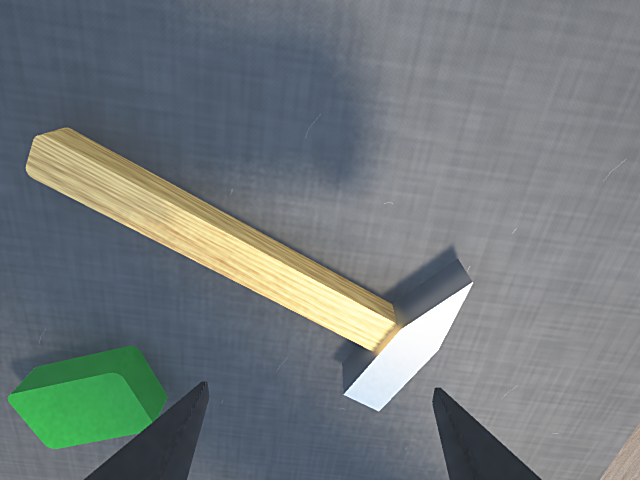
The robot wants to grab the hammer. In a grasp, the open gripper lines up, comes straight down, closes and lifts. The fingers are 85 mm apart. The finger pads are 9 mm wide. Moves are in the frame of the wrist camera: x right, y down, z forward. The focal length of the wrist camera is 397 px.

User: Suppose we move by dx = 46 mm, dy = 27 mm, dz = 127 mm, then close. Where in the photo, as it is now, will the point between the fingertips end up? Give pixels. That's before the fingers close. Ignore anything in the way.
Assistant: [386, 361]

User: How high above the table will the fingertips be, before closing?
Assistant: 8 mm

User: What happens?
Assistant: It swings in the fingers, since they grip too far from its center of mass.

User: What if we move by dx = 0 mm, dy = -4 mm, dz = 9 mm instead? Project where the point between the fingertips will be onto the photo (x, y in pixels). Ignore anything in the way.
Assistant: [320, 374]

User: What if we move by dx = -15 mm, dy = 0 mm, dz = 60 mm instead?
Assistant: [292, 348]
